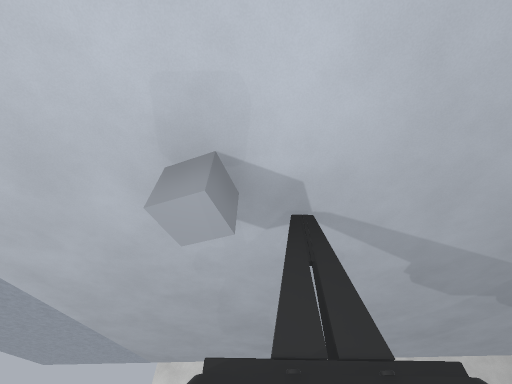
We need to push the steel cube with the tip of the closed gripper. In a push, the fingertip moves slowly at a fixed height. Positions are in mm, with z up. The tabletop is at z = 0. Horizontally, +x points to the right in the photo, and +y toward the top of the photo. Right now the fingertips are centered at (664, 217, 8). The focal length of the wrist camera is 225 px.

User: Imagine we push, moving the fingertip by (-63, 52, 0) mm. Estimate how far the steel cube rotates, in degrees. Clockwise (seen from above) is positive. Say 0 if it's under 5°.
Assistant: -26

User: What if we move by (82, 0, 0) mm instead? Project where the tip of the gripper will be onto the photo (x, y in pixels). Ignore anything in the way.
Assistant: (421, 217)
